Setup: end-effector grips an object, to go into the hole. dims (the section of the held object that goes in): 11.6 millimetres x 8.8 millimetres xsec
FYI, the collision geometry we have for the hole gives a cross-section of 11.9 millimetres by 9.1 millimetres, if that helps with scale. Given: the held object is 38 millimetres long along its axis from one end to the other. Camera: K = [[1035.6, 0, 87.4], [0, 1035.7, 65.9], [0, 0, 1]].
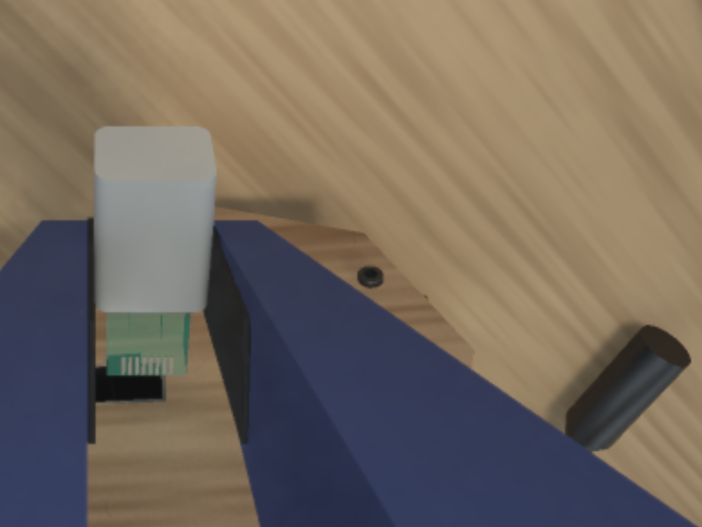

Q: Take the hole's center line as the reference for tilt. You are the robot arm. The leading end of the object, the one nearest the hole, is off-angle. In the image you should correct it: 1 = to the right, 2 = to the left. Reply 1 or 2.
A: 1
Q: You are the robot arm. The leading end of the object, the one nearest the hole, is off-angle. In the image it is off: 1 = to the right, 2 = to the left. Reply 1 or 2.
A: 2
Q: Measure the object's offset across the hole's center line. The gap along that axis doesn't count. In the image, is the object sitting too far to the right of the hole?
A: Yes
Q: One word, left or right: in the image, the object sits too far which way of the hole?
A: right
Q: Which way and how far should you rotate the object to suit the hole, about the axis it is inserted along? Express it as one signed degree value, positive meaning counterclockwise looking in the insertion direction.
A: -3°
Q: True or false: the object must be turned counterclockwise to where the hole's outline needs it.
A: False
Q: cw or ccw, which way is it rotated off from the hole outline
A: ccw
